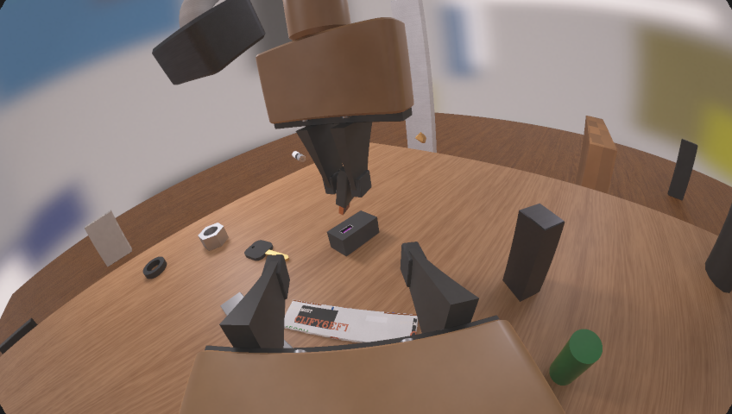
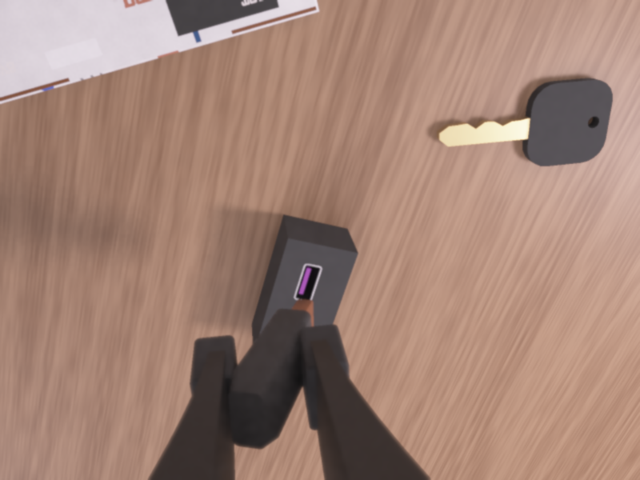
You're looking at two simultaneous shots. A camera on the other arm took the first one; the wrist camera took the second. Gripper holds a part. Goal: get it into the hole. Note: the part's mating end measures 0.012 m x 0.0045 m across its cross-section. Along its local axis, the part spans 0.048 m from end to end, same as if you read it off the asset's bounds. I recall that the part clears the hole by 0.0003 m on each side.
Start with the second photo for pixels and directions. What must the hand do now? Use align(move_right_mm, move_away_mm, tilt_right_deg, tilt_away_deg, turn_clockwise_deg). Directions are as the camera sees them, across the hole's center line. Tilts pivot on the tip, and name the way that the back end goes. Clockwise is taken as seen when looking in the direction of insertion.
align(2.8, 1.8, 19, 12, 18)
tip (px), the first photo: (344, 210)
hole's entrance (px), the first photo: (346, 229)
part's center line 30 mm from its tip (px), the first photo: (346, 184)
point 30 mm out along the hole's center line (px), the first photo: (340, 201)
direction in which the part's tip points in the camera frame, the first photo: [-0.12, 0.68, 0.72]
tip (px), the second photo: (306, 318)
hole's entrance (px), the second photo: (307, 283)
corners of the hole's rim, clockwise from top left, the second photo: (305, 264), (321, 267), (310, 300), (294, 298)
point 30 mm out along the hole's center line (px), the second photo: (320, 338)
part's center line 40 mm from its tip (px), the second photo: (260, 398)
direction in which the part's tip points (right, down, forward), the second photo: [0.23, -0.30, 0.93]
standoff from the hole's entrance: 22.0 mm
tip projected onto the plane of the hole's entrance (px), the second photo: (298, 280)
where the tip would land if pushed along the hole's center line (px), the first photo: (348, 230)
